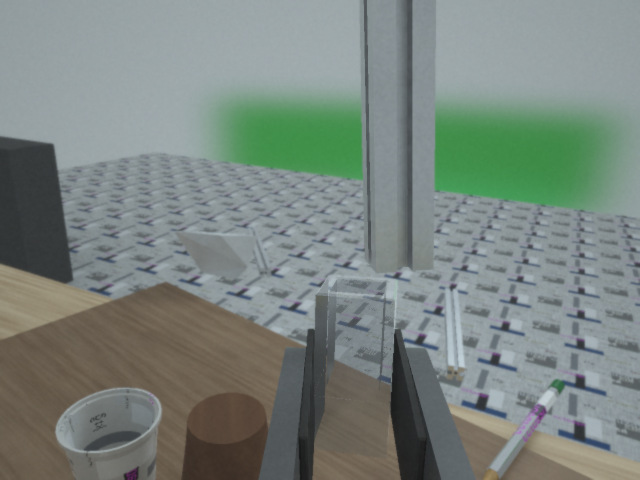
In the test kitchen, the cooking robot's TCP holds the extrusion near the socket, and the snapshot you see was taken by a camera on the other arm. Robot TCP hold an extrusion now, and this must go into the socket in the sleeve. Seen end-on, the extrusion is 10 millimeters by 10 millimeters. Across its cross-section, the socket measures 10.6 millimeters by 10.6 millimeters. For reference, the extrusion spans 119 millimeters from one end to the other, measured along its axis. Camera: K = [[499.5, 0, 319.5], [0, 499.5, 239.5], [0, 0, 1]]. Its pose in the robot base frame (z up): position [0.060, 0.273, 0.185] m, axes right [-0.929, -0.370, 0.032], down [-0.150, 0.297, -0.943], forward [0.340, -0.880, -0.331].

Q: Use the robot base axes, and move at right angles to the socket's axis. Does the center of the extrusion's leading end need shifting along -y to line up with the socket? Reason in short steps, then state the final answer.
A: Move right ≈ -7.0 mm, along [-0.97, -0.25, 0.03]
Move farther from the camera ≈ 9.1 mm, along [0.24, -0.96, -0.15]
y: -7.0 × -0.25 + 9.1 × -0.96 = -7.0 mm
So: Yes
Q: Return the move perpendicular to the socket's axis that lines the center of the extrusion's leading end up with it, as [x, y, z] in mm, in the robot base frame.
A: [9.0, -7.0, -1.5]
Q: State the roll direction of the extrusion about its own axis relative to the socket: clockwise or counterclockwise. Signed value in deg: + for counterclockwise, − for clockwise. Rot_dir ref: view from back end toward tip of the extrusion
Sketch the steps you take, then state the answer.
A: Across its tip, its midline runs from (370, 265) to (424, 262)
Matched to the socket, that would run from (369, 263) to (425, 264)
So it's rolled about 17° counterclockwise
So: 17
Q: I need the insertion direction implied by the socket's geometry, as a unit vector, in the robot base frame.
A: [-0.06, 0.14, -0.99]
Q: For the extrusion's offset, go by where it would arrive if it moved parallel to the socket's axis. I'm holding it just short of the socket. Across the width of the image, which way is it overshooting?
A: To the right.
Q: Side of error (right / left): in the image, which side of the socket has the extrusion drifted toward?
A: Right
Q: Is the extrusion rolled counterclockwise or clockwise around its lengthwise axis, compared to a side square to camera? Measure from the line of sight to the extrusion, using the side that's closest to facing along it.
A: Counterclockwise
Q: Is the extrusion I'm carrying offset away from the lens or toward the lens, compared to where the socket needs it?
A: It's offset toward the lens.
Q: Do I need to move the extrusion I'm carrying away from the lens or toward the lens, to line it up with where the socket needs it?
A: I need to move it away from the lens.
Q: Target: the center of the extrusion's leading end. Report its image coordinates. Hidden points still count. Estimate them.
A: (397, 264)
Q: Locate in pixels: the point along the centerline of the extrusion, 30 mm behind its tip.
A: (396, 90)
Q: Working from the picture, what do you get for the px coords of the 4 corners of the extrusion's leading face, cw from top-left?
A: (364, 259), (416, 255), (433, 269), (376, 273)
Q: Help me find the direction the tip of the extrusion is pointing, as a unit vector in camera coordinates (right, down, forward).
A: [0.04, 0.98, 0.21]
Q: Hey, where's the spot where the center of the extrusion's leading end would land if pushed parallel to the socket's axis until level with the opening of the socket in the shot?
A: (395, 301)
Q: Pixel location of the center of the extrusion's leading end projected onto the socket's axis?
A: (360, 251)
